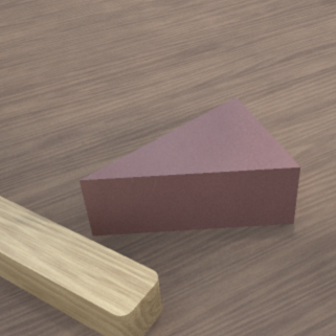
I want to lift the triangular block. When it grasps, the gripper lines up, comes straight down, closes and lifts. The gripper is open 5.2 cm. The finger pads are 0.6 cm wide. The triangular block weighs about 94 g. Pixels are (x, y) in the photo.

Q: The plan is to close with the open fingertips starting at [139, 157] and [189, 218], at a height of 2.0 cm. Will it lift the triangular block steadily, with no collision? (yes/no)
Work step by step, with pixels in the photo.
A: Way in: clear.
The fingers overlap it by 1.5 cm from their tips.
Width at the pads: 2.7 cm
Once gripped, the pads press on it about 20° from head-on.
Weight: about 94 g
Center of mass: [208, 173], 2.5 cm horizontally from the middle of where it's gripped
The pads can hold that.
Answer: yes
